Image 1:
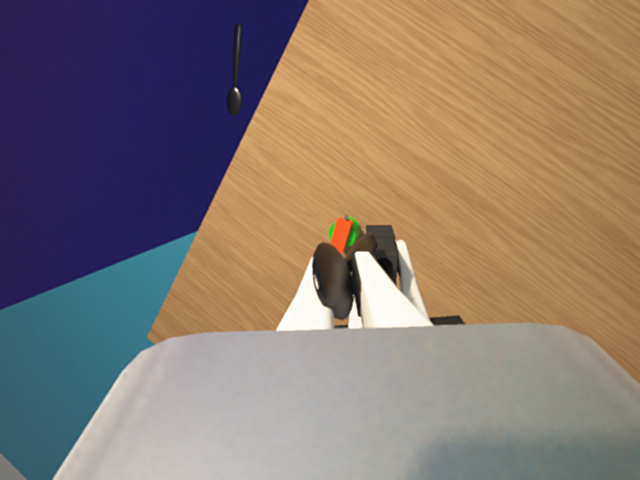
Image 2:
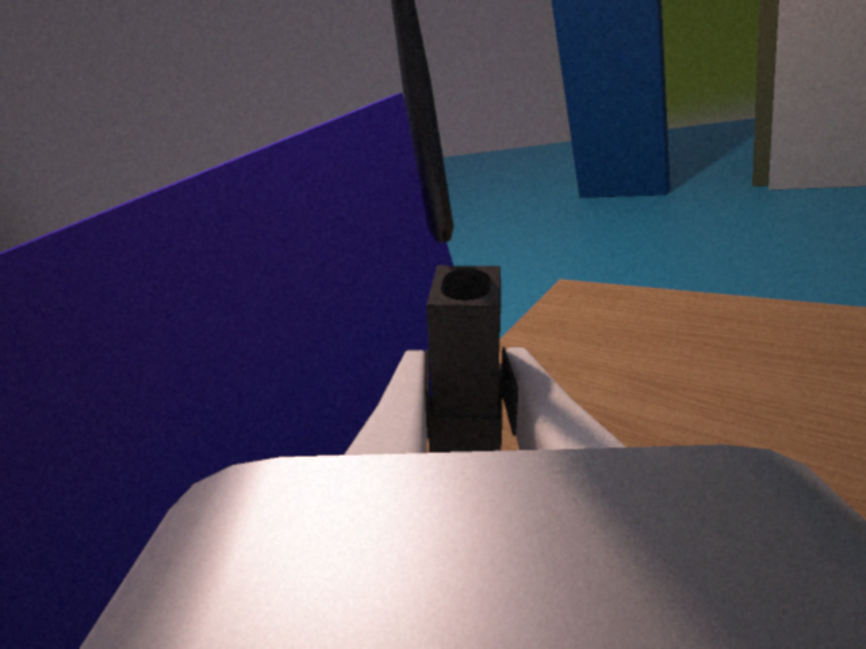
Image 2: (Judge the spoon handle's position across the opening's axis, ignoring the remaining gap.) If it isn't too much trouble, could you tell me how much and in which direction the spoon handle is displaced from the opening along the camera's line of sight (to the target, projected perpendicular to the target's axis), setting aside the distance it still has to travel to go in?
23.0 mm away from the camera
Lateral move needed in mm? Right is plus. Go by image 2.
6.4 mm
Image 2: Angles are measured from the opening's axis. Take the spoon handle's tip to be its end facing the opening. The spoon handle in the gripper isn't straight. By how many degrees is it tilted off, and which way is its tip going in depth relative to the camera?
10°, tip toward the camera
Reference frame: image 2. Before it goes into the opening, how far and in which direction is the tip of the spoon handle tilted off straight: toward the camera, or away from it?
10° toward the camera
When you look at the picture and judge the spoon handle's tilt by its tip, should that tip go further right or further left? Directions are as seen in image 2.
The tip should go further left.
